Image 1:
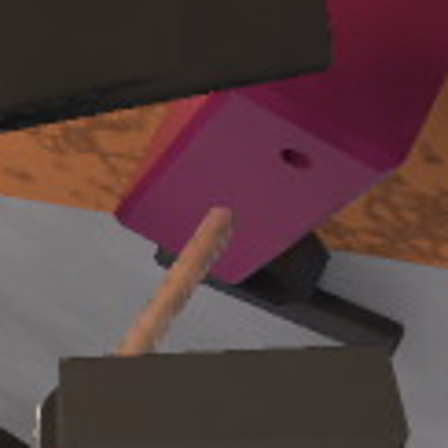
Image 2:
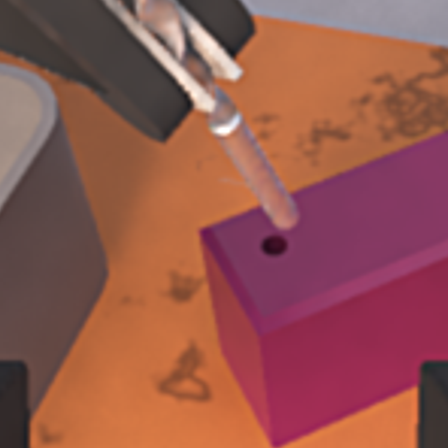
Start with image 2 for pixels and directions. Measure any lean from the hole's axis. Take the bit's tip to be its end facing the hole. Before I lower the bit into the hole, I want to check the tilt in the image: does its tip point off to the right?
Yes

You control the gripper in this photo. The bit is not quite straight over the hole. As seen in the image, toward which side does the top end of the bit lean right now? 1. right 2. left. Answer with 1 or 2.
2

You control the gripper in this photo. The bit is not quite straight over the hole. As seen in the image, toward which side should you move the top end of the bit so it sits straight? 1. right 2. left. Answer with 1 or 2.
1

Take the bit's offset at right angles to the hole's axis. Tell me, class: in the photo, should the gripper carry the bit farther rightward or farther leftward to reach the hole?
It should carry it farther leftward.

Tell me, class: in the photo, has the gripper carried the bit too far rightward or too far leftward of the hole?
It has carried it too far rightward.

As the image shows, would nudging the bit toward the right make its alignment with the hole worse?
Yes

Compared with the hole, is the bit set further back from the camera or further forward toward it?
Further forward

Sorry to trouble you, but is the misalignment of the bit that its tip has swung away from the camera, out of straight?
Yes

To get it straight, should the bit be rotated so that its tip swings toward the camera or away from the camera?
Toward the camera

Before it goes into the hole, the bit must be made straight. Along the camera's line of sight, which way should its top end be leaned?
Away from the camera
